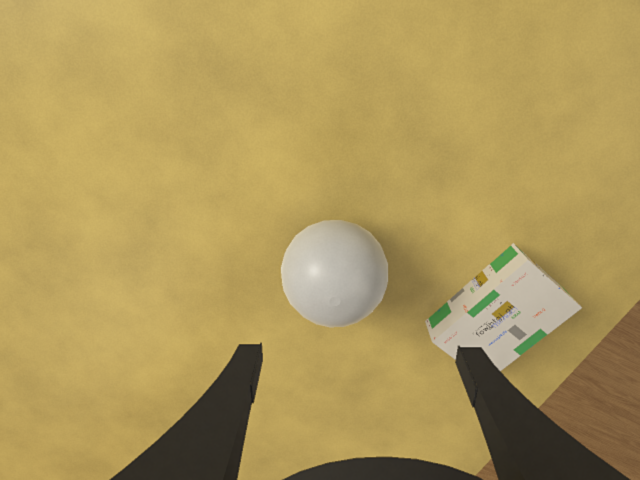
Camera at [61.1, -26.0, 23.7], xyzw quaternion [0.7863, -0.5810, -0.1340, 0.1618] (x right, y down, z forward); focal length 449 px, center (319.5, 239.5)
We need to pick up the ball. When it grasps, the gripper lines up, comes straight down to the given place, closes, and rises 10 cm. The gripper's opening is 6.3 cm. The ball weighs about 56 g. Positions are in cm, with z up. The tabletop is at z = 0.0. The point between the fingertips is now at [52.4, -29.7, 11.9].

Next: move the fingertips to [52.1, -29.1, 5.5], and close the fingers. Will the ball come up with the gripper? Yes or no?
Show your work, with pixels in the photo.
Open fingertips: [269, 265] and [406, 267]
Their height above the table: 5.5 cm
Way in: clear.
Between the pads: nothing. They close 0.3 cm short of it.
Answer: No
